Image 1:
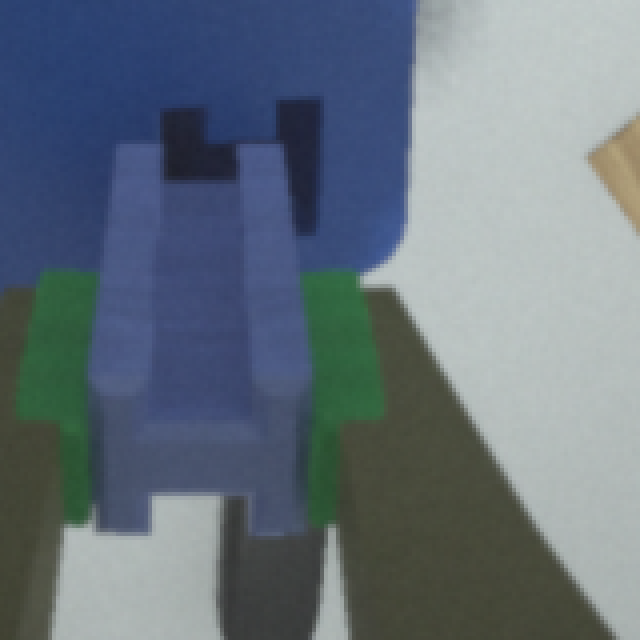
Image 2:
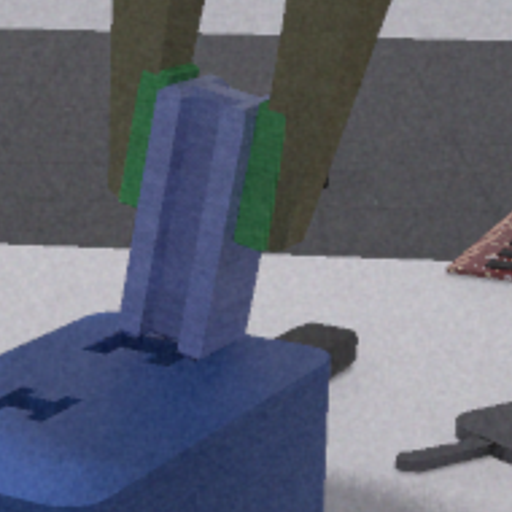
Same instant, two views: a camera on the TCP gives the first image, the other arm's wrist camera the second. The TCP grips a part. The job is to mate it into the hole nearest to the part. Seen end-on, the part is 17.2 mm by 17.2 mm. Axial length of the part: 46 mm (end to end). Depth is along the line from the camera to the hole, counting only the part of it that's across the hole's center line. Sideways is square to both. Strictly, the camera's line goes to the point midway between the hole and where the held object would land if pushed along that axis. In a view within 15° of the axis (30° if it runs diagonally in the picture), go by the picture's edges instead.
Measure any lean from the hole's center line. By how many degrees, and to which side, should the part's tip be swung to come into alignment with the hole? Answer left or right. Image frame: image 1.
9 degrees, left

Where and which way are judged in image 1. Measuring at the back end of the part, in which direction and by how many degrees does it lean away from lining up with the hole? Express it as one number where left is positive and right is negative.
+9°

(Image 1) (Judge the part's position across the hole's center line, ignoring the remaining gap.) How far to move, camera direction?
1 mm toward the camera.

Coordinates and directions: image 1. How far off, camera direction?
1 mm too far from the camera.

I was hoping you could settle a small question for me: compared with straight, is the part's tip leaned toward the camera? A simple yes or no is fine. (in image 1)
No

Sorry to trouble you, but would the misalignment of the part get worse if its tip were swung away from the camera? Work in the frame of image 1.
Yes

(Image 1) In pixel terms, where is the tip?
(199, 208)

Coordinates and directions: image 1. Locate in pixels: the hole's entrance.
(241, 176)

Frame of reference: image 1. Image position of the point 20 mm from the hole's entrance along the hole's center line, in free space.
(283, 264)

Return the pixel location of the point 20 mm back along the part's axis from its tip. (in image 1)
(199, 303)

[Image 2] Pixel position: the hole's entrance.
(149, 344)

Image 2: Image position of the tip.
(180, 337)

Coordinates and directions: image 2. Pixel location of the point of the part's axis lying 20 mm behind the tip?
(200, 233)

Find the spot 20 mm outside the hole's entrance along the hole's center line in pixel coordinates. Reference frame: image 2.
(151, 236)

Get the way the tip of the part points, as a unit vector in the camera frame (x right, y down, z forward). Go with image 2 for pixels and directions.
[-0.18, 0.94, 0.31]

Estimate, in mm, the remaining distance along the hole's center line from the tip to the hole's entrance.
1 mm

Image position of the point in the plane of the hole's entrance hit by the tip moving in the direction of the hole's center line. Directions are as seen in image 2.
(180, 344)

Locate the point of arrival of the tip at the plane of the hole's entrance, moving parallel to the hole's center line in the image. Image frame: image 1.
(197, 202)
